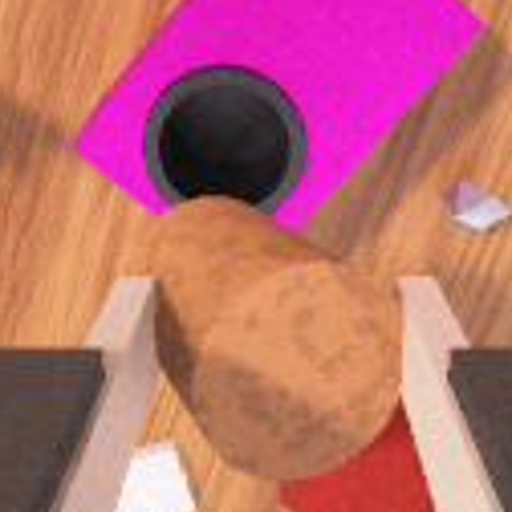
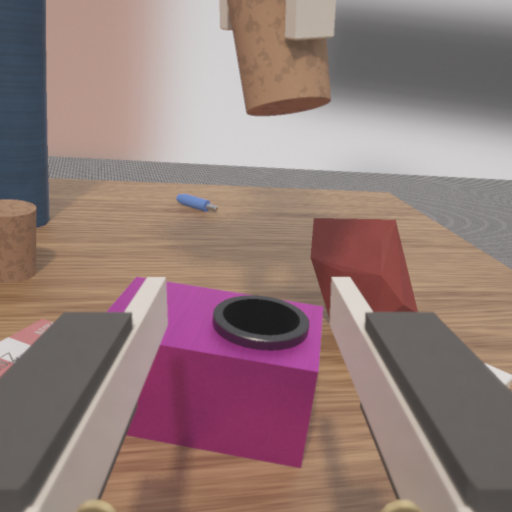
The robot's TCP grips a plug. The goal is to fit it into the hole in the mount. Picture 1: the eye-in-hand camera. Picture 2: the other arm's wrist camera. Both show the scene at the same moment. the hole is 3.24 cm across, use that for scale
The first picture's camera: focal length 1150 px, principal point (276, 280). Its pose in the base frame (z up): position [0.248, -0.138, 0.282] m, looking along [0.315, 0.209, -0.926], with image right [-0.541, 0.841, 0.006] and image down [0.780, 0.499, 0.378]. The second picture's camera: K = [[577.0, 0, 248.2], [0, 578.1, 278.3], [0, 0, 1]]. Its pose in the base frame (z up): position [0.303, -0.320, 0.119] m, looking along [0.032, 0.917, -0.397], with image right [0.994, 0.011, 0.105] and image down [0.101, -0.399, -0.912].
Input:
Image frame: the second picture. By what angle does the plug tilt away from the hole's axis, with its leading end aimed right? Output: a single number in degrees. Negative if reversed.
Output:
14

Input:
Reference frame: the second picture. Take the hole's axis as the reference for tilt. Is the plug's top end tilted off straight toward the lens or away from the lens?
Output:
Away from the lens, 17 degrees.

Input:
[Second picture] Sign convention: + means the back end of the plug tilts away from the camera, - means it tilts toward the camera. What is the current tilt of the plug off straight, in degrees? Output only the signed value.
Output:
+17

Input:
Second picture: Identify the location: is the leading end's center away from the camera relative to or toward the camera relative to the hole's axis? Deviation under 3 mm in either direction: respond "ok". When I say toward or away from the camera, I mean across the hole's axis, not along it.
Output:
ok
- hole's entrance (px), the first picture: (224, 150)
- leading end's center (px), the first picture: (207, 280)
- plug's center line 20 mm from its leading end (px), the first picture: (248, 319)
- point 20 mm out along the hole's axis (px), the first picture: (221, 173)
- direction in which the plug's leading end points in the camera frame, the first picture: [-0.38, -0.32, 0.87]
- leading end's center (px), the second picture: (288, 107)
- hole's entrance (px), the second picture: (261, 316)
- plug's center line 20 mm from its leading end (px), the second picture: (281, 49)
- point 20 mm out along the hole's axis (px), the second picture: (267, 271)
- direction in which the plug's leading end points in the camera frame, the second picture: [0.13, 0.99, 0.11]
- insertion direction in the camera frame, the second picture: [-0.10, 0.91, 0.40]
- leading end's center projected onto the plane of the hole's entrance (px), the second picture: (261, 316)
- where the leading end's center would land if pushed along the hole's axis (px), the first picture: (224, 150)

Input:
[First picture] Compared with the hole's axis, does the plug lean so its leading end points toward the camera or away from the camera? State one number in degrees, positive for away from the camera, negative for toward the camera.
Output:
5

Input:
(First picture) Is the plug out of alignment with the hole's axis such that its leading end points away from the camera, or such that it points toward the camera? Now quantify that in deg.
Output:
away, 5°
